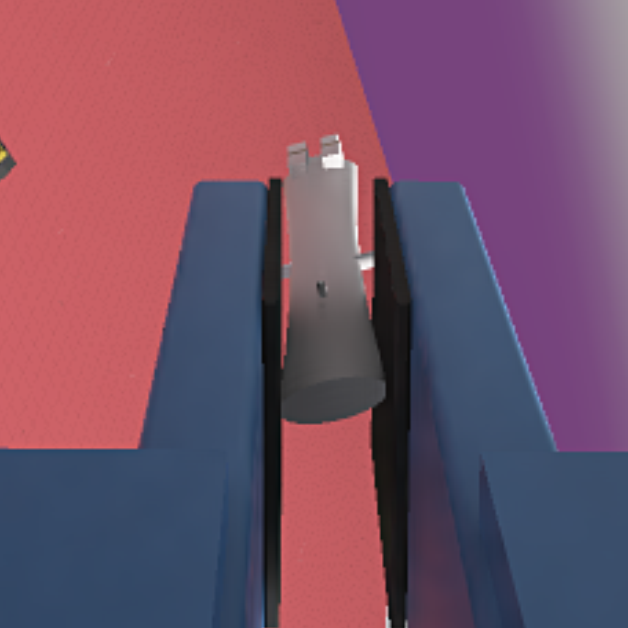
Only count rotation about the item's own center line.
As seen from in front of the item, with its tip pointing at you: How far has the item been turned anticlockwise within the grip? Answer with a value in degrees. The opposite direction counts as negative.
-15
